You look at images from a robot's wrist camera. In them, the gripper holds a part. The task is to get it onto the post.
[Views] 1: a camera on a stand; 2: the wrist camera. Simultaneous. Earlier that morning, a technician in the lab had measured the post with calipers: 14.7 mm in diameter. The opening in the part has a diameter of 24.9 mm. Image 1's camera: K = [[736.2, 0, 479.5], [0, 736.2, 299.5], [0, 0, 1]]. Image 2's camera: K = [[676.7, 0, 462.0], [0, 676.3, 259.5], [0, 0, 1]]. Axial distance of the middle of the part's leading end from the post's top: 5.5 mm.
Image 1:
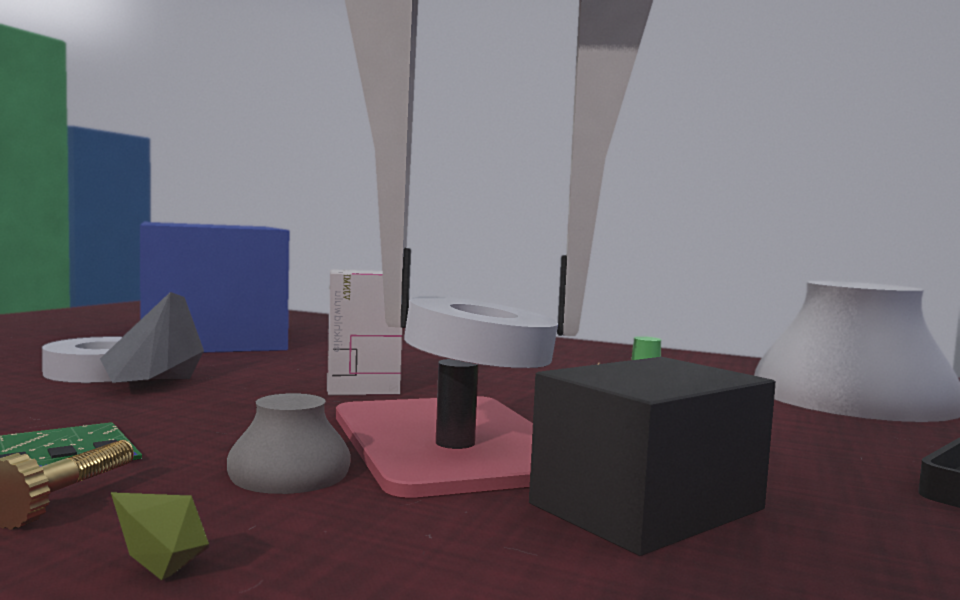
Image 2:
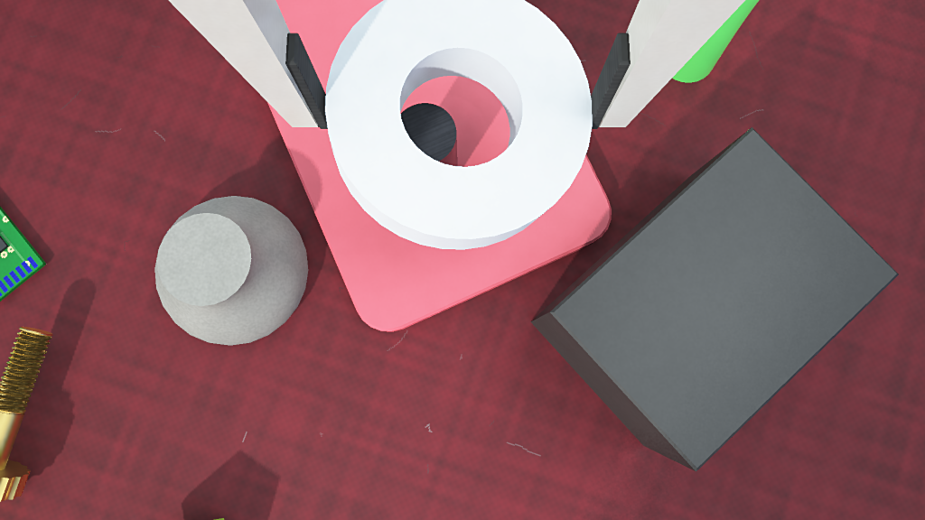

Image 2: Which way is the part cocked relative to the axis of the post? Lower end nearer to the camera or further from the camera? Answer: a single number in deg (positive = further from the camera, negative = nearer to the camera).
1.1

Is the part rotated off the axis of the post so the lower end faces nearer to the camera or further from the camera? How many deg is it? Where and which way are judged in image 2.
1.1° further

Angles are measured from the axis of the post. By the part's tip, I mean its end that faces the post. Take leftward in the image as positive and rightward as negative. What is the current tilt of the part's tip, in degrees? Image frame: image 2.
6.6°

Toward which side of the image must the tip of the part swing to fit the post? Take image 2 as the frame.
Right

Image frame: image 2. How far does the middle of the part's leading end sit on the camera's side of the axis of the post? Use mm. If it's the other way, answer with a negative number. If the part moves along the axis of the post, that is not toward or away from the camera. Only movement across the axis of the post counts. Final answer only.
2
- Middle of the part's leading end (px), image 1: (477, 349)
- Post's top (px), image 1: (458, 362)
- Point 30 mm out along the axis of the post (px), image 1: (461, 280)
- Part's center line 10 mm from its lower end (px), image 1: (482, 322)
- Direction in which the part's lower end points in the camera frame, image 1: [-0.16, 0.98, 0.12]
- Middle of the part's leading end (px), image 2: (454, 129)
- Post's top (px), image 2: (424, 133)
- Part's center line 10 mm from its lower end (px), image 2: (459, 113)
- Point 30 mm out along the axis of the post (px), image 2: (415, 80)
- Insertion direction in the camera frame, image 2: [0.00, 0.14, 0.99]
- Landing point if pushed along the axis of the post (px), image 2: (454, 137)
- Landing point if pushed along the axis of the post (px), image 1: (477, 364)

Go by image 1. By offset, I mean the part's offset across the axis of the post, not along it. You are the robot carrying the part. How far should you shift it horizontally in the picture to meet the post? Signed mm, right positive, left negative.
-7 mm

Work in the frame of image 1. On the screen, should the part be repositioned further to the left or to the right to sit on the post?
It should be repositioned further to the left.

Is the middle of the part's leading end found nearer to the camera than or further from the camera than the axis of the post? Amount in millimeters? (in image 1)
1 mm nearer

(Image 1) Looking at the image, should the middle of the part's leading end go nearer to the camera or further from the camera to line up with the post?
Further
